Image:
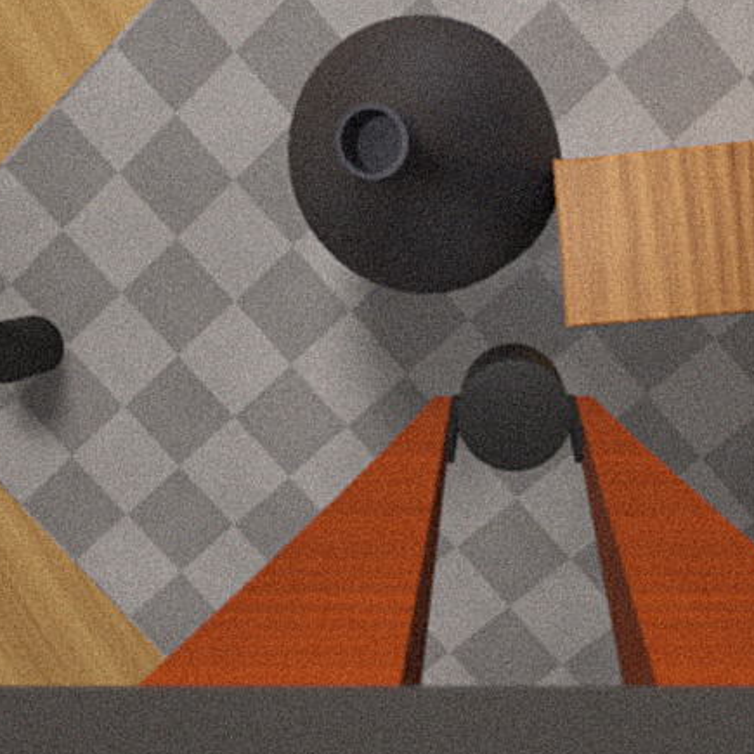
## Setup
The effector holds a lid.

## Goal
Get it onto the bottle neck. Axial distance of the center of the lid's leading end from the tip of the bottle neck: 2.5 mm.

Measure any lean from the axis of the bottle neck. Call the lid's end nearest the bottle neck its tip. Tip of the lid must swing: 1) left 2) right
2
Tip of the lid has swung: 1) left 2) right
1
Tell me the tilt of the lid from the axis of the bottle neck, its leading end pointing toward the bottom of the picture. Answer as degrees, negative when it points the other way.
0
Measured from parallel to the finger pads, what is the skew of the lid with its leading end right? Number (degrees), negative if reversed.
0
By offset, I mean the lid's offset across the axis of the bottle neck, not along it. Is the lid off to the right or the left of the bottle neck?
It's off to the right.
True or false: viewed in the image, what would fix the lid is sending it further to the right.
False
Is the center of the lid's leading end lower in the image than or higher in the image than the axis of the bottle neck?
lower
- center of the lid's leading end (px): [512, 393]
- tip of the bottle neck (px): [371, 141]
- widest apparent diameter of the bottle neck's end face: 79 px
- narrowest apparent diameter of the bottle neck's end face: 74 px
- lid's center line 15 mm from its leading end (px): [513, 414]
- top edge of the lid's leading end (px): [512, 343]
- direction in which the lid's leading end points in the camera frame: [0.00, -0.19, 0.98]
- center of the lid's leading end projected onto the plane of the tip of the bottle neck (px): [513, 390]
